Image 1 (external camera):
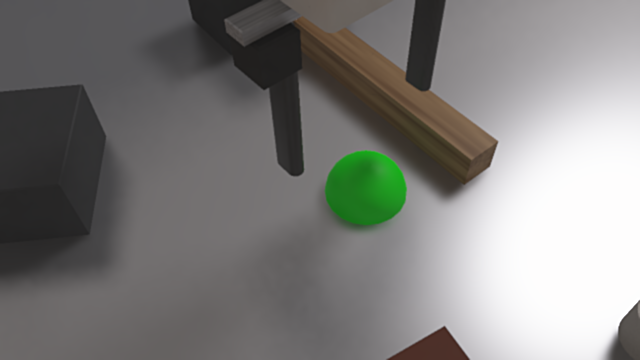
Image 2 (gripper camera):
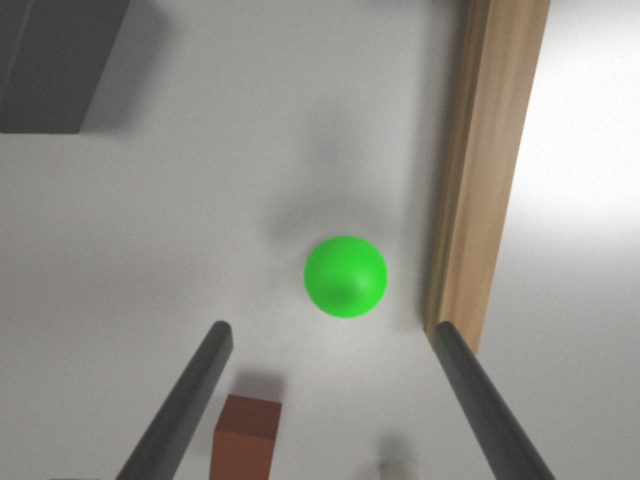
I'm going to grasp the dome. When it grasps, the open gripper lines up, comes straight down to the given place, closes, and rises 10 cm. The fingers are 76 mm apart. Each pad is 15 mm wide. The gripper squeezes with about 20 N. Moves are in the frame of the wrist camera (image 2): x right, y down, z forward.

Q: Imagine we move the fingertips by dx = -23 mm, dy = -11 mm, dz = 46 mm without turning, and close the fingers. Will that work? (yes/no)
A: no
